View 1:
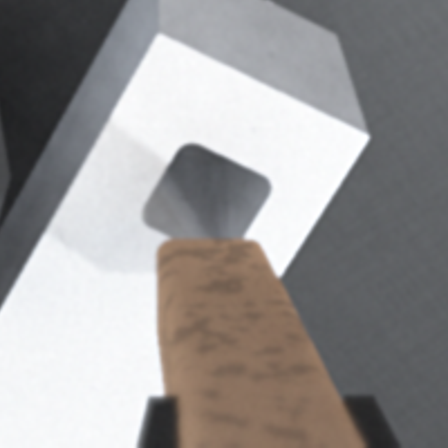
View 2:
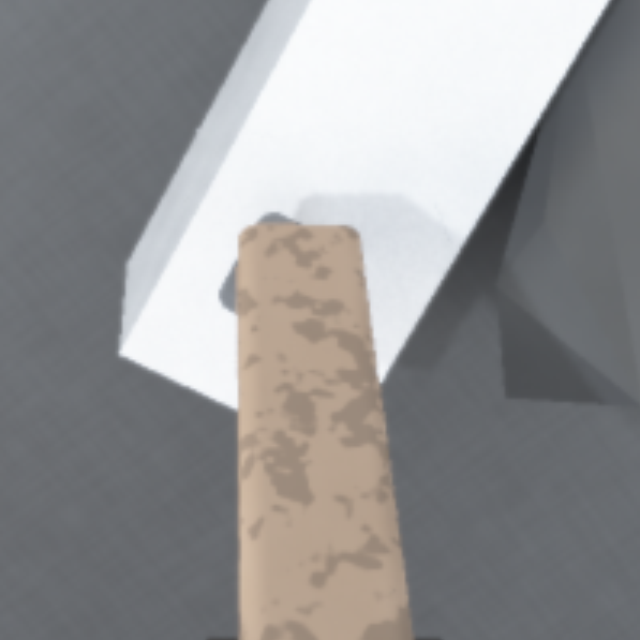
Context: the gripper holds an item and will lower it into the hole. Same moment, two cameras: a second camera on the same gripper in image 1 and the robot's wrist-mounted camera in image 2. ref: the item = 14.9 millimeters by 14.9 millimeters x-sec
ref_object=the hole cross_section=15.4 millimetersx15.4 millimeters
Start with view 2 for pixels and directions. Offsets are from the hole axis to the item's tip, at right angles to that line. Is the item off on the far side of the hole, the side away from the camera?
No

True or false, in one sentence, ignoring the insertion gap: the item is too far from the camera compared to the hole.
False, it is not too far from the camera.

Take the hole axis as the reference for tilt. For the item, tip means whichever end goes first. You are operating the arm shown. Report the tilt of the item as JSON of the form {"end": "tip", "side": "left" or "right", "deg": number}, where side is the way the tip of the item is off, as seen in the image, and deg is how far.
{"end": "tip", "side": "right", "deg": 6.4}

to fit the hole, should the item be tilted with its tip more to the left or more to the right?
left

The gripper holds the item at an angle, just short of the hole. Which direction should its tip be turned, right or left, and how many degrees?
Left, 6.4 degrees

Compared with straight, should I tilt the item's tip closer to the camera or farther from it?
Farther from the camera.

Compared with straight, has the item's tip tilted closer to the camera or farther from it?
Closer to the camera.

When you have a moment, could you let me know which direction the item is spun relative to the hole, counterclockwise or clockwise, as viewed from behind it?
Counterclockwise

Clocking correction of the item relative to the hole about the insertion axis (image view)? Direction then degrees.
CW 27.5 deg

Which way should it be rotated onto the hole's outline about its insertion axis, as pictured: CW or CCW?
CW
